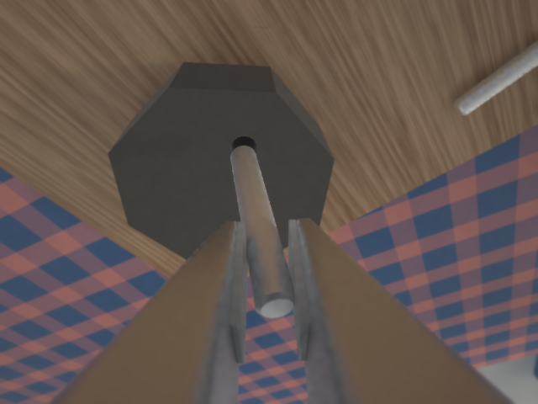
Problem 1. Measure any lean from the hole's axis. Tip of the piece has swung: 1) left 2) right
1

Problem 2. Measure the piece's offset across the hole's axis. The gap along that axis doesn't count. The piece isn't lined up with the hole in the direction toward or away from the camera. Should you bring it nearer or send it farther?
Farther

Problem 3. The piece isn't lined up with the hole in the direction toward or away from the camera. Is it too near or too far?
Too near

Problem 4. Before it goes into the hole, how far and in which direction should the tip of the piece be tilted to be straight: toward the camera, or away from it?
2° away from the camera

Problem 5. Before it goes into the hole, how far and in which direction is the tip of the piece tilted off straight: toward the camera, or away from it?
2° toward the camera

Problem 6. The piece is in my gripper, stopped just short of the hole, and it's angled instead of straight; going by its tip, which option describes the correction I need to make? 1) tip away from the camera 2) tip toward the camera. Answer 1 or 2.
1
